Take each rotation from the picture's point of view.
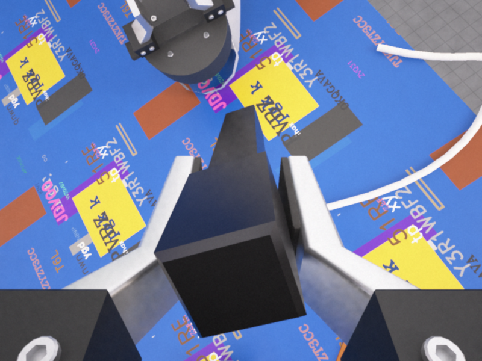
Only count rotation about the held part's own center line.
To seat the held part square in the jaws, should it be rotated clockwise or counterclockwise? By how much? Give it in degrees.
18° clockwise

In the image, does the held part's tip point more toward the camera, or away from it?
Away
